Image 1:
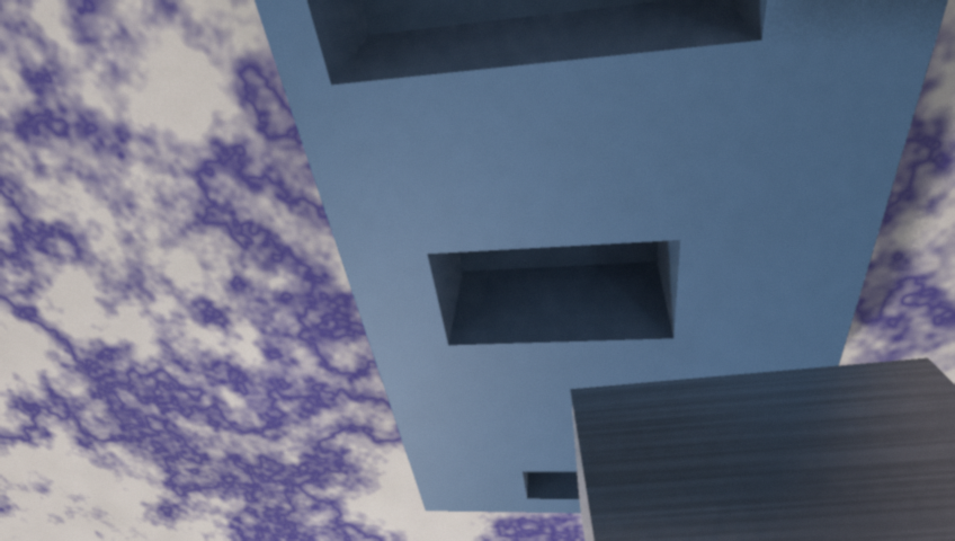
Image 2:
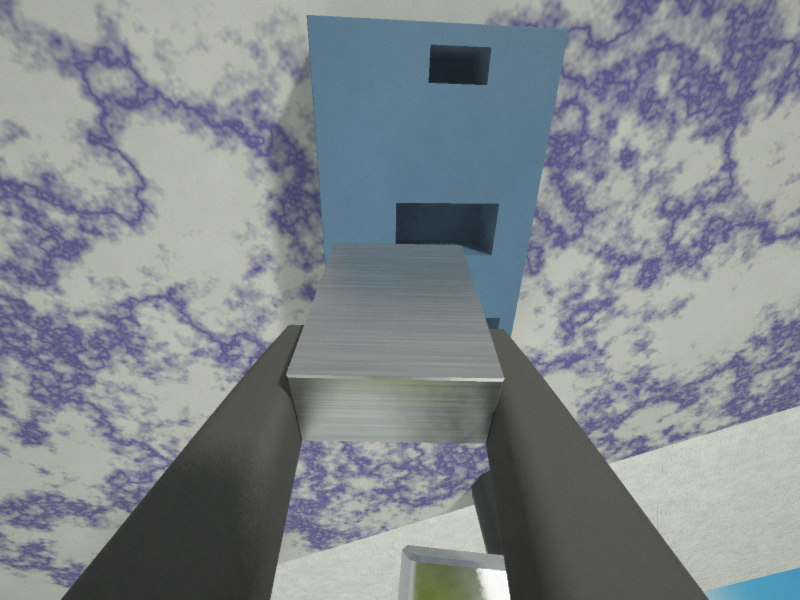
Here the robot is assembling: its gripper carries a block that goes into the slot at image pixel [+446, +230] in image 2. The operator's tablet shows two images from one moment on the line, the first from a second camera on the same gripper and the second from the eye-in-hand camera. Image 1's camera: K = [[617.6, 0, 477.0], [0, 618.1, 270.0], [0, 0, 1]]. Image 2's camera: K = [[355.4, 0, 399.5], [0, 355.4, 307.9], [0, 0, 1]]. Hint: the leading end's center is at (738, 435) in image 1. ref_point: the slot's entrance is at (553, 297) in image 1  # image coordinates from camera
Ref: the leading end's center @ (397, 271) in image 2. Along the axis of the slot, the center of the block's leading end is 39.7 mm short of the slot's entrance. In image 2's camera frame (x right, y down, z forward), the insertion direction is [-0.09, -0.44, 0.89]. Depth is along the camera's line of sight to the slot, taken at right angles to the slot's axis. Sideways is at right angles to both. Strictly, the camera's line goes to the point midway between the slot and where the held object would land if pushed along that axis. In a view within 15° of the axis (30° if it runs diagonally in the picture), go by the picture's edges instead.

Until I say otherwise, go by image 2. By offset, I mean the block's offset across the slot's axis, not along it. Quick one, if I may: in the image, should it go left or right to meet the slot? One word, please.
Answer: right

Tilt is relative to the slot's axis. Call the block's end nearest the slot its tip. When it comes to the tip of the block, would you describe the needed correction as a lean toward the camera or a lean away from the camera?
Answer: Away

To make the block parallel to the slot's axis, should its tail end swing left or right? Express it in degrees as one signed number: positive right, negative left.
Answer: +9

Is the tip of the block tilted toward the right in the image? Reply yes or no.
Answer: yes

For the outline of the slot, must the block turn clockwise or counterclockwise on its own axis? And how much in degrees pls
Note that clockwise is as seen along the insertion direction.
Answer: 0°
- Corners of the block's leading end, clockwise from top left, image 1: (573, 389), (921, 358), (891, 479), (582, 501)
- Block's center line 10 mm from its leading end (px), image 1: (764, 490)
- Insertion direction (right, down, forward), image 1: [0.10, -0.61, 0.79]
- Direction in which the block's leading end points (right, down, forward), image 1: [0.03, -0.47, 0.88]
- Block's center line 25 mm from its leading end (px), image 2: (397, 308)
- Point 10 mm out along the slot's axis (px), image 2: (450, 235)
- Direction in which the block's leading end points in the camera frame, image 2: [0.01, -0.58, 0.82]
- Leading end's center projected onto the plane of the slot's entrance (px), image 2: (390, 242)
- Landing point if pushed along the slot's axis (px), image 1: (690, 268)
